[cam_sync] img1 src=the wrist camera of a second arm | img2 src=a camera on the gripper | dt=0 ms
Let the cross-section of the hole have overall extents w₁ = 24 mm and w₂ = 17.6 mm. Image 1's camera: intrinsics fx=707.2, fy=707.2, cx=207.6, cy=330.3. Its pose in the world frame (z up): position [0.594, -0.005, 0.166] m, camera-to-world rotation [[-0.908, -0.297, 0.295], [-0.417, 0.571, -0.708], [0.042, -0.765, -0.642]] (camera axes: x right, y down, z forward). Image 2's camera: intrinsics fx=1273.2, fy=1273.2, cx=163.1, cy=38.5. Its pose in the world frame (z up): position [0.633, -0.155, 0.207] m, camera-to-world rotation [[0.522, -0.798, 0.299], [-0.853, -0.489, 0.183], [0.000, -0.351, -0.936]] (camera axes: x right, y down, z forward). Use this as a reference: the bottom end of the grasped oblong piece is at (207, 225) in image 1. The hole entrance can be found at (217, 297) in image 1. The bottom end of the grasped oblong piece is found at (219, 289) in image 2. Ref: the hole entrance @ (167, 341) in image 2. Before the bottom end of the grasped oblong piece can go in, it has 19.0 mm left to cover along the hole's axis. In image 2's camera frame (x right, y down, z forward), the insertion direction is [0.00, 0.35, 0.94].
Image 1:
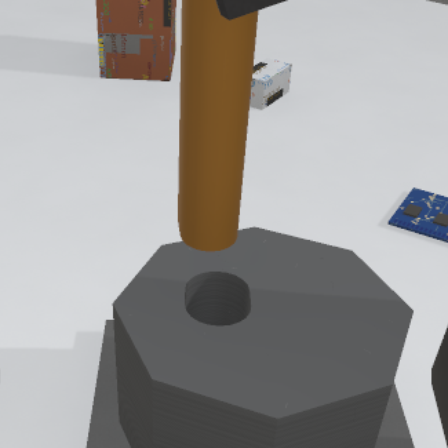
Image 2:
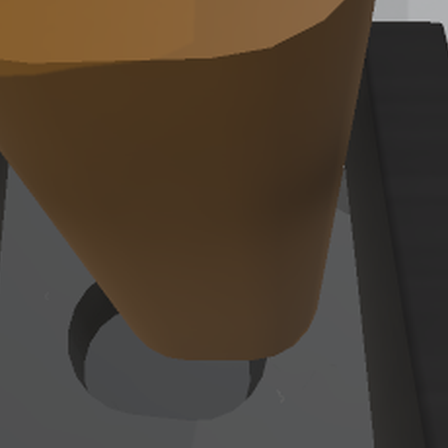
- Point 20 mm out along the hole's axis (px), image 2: (168, 316)
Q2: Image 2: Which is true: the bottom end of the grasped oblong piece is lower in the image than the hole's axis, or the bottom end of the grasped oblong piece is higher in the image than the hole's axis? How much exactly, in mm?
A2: Higher, 3 mm
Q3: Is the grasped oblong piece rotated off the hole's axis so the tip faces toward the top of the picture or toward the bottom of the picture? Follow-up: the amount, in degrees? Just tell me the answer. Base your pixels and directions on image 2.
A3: 0 degrees
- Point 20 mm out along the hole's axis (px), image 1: (221, 233)
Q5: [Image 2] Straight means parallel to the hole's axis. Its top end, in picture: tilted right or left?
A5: left
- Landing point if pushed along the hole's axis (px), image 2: (213, 316)
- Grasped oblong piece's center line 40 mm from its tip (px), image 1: (215, 75)
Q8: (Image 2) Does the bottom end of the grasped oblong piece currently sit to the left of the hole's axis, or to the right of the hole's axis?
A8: Right
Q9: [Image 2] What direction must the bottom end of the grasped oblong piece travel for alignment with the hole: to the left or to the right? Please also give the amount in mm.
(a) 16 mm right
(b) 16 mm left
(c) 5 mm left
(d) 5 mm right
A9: c
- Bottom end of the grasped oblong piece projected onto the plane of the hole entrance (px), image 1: (204, 285)
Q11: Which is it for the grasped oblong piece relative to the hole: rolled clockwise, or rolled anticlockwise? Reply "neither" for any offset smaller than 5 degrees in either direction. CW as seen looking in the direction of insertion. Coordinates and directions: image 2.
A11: Anticlockwise
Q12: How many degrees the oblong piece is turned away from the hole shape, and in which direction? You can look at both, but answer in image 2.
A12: 6° counterclockwise
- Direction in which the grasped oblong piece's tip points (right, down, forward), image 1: [-0.05, 0.71, 0.70]
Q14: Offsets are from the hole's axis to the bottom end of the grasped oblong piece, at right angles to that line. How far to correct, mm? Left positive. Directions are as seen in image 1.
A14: -4 mm
